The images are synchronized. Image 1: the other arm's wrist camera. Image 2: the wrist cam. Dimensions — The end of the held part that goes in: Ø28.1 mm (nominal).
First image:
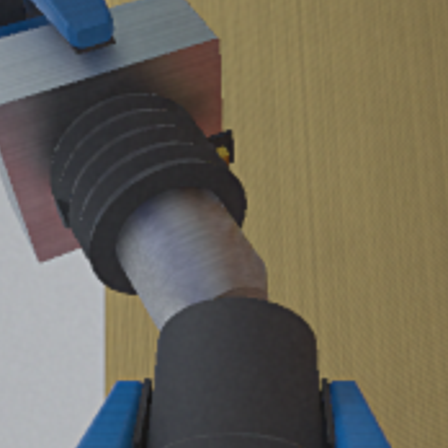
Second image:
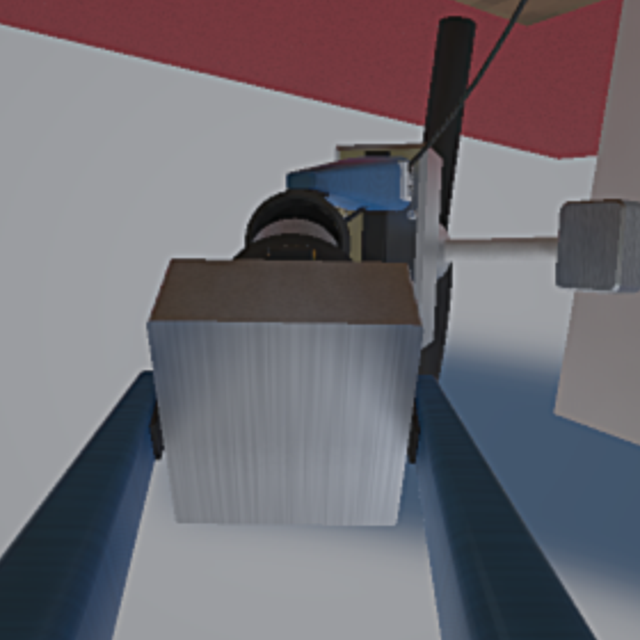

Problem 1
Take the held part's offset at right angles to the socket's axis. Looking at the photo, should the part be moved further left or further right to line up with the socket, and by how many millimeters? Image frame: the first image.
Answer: Further right, 2.3 mm
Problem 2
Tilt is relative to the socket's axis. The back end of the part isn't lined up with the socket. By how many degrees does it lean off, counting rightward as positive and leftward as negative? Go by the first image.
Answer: -28.6°
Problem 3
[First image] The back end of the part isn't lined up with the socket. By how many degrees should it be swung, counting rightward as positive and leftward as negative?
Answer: +28.6°
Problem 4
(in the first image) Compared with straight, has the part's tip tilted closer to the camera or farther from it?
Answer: Farther from the camera.
